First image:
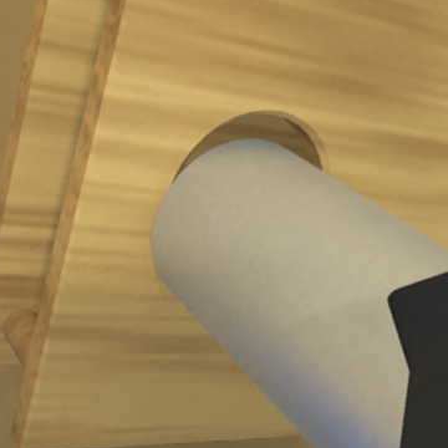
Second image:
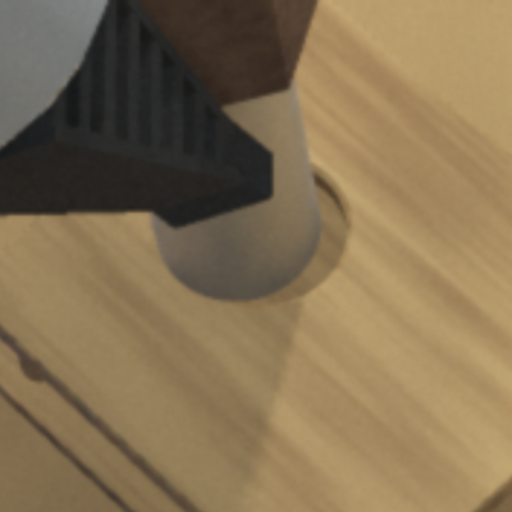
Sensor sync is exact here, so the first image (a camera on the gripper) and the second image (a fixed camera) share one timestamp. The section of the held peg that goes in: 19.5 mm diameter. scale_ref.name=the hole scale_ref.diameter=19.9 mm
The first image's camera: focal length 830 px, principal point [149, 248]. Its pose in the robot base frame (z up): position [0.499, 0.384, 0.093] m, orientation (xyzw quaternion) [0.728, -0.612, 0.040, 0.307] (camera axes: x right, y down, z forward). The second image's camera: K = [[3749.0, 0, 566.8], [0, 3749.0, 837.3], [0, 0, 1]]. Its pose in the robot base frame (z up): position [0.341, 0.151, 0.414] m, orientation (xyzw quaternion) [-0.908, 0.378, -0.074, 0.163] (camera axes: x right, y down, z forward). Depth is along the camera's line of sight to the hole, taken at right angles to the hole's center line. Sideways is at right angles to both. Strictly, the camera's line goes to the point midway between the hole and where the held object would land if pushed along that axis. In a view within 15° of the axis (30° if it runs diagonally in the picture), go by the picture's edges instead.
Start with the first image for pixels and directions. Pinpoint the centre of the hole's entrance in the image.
[250, 205]
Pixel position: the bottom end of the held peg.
[234, 225]
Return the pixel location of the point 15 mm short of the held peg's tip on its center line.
[313, 291]
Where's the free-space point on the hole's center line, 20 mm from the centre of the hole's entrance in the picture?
[370, 286]
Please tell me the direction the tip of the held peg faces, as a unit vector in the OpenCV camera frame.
[-0.41, -0.44, 0.80]
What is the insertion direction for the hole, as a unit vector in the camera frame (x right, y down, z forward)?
[-0.43, -0.40, 0.81]
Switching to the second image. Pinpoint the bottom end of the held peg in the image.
[238, 227]
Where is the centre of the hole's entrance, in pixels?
[263, 228]
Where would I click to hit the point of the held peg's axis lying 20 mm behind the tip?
[219, 142]
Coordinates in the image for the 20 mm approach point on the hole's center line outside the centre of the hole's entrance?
[251, 139]
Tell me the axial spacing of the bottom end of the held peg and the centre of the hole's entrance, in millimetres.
0.6
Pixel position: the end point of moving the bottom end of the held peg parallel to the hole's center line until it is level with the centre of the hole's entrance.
[238, 230]
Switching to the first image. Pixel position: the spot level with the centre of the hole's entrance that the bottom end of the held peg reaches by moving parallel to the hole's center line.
[231, 223]
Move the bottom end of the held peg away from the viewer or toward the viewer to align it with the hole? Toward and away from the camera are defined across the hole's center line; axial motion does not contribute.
away
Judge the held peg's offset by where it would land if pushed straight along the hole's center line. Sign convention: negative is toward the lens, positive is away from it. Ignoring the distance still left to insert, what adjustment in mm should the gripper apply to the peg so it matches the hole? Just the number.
0.8
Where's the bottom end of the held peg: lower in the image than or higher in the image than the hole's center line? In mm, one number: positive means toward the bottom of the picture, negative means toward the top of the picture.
2.8
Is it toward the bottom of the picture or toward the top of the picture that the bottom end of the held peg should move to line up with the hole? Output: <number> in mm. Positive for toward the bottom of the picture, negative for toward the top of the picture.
-2.8
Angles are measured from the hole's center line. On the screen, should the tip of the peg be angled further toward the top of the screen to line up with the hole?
No
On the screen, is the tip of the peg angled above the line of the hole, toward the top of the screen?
Yes
